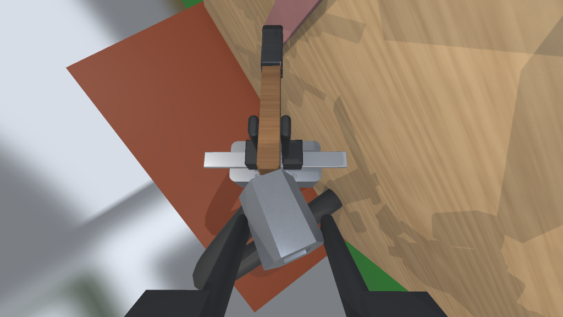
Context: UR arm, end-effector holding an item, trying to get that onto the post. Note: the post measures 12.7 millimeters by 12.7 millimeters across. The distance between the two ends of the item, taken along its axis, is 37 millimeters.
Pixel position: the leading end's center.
x=266, y=186

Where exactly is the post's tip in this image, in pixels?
x=268, y=172

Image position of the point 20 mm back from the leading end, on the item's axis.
x=281, y=220

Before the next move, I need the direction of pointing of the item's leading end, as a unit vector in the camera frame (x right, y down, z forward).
[-0.39, -0.78, 0.49]

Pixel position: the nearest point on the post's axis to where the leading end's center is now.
x=268, y=186

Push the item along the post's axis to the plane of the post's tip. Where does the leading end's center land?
x=267, y=171

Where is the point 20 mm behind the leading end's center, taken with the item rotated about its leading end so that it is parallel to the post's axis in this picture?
x=265, y=224

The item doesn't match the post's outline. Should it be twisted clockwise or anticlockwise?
anticlockwise

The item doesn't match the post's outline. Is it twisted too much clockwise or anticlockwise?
clockwise

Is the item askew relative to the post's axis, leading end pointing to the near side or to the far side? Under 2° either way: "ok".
far side

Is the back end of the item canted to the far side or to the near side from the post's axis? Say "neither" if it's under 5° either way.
near side

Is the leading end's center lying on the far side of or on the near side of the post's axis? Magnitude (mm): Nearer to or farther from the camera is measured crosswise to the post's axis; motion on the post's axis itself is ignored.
near side, 1.3 mm

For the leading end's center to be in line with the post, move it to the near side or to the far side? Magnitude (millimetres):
far side, 1.3 mm
